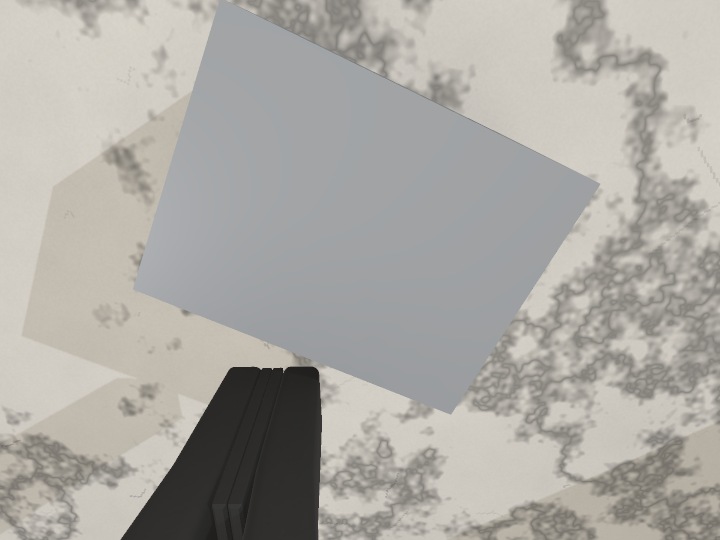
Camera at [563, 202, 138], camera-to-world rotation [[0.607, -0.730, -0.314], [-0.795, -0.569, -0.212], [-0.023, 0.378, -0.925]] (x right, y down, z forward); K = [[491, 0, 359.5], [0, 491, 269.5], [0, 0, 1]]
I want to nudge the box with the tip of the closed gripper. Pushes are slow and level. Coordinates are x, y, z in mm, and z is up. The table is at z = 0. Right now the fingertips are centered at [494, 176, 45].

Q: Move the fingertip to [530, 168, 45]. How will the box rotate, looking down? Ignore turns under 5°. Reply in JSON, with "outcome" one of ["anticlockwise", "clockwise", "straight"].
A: {"outcome": "anticlockwise"}
